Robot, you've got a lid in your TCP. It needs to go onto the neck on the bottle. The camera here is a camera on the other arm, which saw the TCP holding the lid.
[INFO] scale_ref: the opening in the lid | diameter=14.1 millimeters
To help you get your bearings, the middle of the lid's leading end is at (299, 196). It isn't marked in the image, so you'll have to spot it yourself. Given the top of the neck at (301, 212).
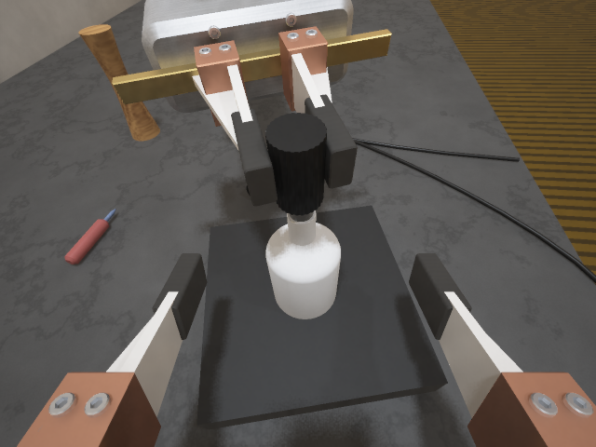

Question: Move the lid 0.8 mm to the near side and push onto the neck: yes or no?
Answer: No. Tilt the lid's top 6° to the far side, pivoting on its leading end. Then make that move, and slide it straight on.

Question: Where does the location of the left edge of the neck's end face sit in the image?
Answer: (286, 213)

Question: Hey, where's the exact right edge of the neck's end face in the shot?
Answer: (315, 211)

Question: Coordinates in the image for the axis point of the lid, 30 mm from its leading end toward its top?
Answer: (296, 133)

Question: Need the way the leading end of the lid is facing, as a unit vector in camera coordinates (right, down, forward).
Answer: [0.05, 0.57, 0.82]

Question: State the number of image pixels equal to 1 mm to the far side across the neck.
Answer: 1.8

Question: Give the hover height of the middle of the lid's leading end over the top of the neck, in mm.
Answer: 8.6 mm

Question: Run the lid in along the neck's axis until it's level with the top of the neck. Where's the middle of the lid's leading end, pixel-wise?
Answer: (300, 211)

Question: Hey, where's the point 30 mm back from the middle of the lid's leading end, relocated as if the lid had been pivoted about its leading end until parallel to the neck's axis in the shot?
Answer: (295, 127)
